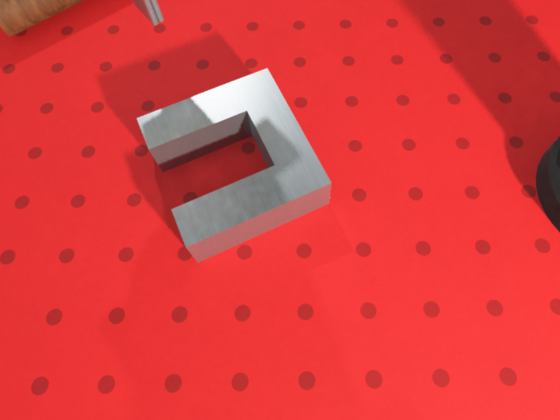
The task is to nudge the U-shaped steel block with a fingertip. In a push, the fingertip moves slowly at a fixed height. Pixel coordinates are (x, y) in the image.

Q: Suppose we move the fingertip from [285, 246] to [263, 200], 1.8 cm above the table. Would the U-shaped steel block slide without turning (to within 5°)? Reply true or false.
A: true
